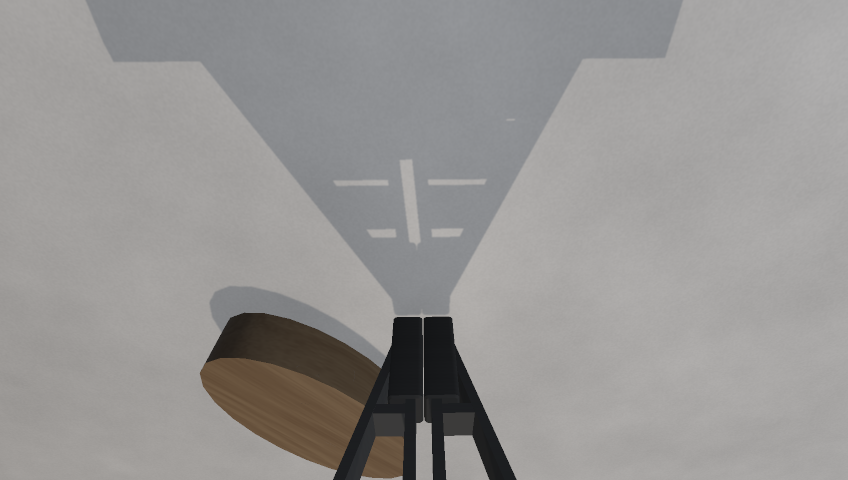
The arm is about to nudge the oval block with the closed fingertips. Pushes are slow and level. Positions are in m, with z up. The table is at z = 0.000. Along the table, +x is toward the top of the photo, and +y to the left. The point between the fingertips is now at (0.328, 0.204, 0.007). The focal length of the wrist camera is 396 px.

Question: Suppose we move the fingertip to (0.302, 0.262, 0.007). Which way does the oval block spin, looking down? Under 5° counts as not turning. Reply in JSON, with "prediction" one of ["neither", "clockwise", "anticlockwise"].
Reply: {"prediction": "anticlockwise"}

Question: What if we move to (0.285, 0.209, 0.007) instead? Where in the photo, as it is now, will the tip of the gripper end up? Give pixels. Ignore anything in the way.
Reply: (409, 413)
